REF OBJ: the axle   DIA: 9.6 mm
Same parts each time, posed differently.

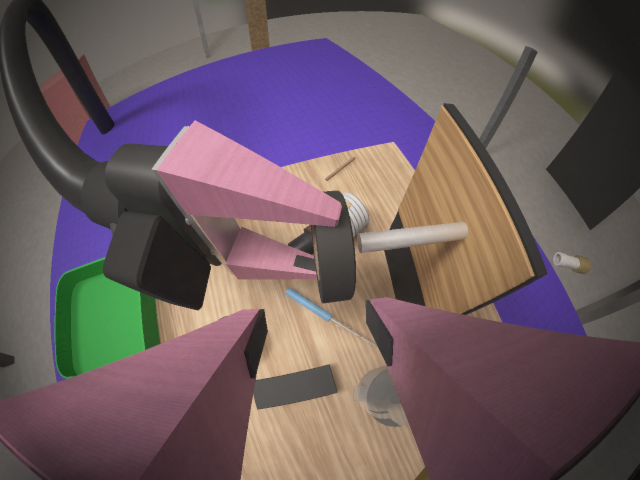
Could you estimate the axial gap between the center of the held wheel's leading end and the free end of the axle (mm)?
7.6 mm

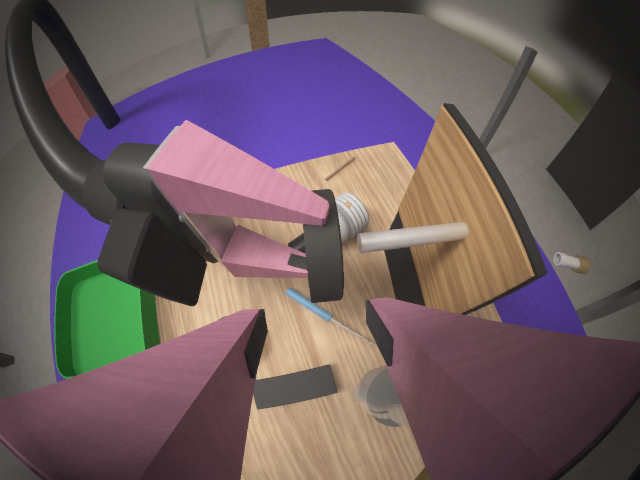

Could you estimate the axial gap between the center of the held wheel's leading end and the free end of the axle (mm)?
11.7 mm

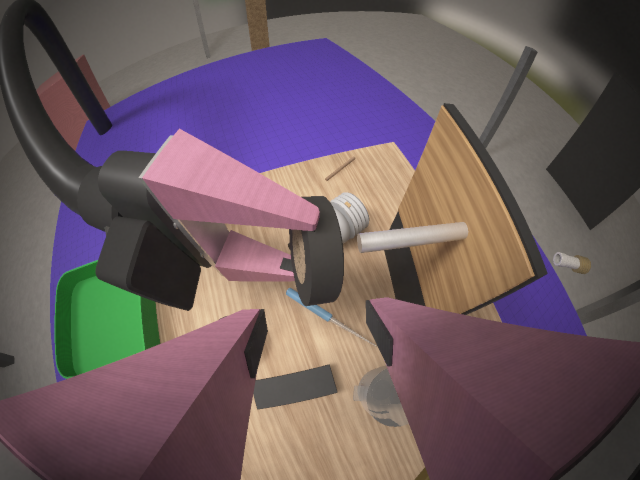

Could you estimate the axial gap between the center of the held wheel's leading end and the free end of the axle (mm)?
16.1 mm

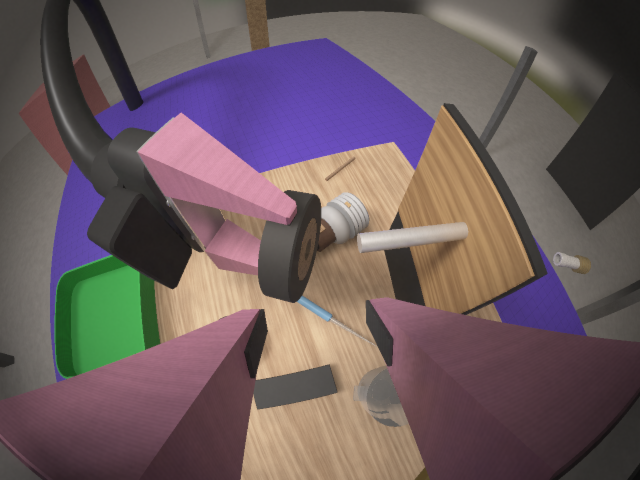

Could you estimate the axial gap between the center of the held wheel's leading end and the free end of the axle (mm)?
24.9 mm

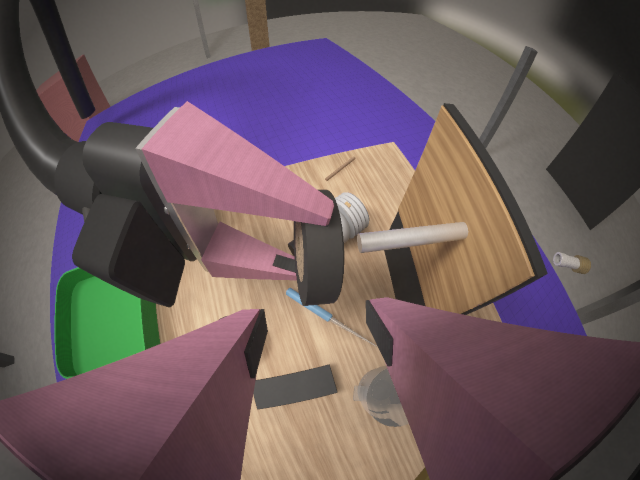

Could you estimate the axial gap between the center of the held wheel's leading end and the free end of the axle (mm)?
15.3 mm

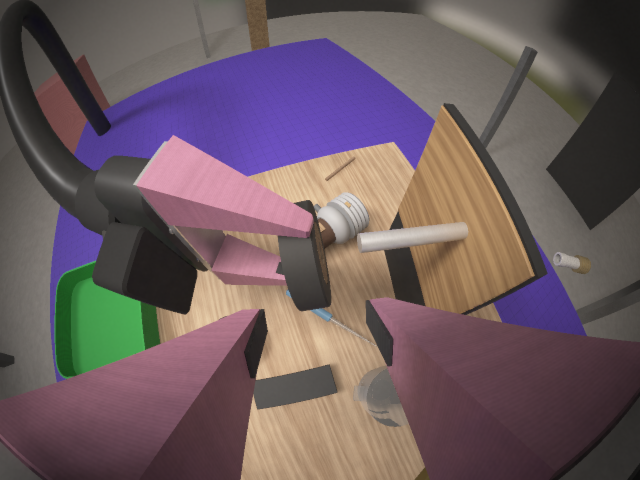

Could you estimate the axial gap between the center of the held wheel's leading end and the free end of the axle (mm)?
18.7 mm

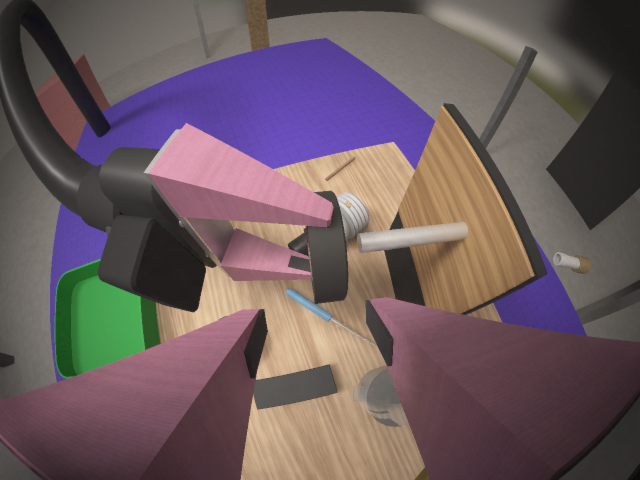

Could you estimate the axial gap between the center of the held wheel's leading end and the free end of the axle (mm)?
10.7 mm

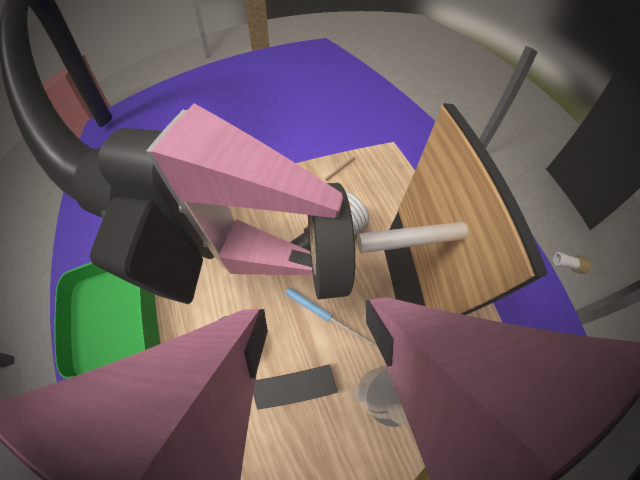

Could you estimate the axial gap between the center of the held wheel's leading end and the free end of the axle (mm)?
8.8 mm
